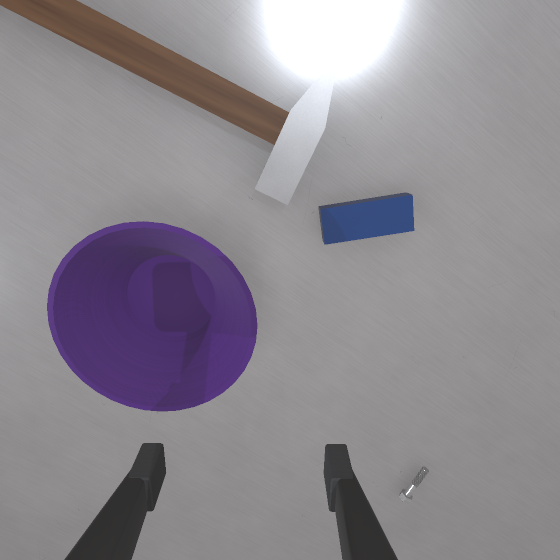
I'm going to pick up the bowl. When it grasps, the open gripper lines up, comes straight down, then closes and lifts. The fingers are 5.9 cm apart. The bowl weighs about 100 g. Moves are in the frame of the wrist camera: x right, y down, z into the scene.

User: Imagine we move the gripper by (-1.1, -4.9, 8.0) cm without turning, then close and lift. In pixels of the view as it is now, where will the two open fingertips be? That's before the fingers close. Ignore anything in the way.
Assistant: (185, 309) and (289, 310)

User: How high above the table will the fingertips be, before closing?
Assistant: 5.5 cm

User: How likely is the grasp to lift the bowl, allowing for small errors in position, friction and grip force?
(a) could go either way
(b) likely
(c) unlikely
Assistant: c
